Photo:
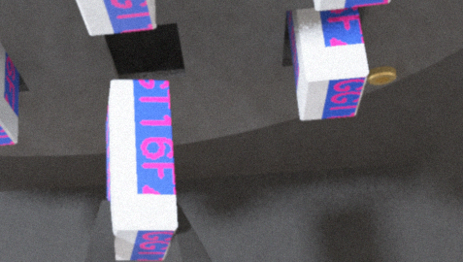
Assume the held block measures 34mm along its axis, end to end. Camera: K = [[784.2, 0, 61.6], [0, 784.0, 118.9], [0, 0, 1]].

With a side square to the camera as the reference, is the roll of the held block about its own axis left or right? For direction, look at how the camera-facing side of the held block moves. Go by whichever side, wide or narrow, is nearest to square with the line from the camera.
right
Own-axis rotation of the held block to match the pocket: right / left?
left
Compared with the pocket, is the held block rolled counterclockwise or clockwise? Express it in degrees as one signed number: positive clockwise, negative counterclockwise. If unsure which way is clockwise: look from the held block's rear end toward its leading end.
13
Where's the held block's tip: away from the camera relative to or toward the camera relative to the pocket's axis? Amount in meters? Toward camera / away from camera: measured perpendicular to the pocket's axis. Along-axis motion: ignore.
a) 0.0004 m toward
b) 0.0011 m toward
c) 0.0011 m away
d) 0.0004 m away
b
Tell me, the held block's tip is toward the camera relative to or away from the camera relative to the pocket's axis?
toward
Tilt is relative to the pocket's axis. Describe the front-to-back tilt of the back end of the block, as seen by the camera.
Leaning toward the camera
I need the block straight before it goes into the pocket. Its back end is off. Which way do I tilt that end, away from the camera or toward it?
Away from the camera.
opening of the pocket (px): (145, 54)
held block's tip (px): (135, 102)
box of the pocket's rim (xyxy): [99, 22, 186, 82]
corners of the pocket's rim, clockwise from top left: (99, 31), (176, 22), (186, 76), (118, 82)
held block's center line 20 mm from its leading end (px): (138, 184)
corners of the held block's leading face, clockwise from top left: (113, 80), (165, 80), (155, 123), (108, 122)
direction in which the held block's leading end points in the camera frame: [0.01, -0.90, 0.45]
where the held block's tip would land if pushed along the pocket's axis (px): (133, 53)
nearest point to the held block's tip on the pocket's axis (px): (147, 104)
